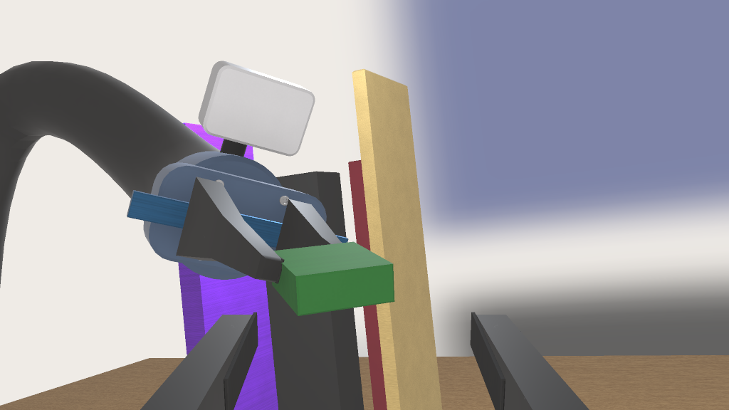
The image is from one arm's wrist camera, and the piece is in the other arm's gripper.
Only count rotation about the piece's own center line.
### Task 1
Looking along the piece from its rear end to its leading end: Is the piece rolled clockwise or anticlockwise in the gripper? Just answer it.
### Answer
clockwise
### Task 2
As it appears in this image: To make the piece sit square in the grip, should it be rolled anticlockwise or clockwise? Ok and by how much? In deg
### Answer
clockwise, 19°
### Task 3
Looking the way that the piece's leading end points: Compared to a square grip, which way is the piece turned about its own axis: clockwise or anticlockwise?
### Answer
clockwise
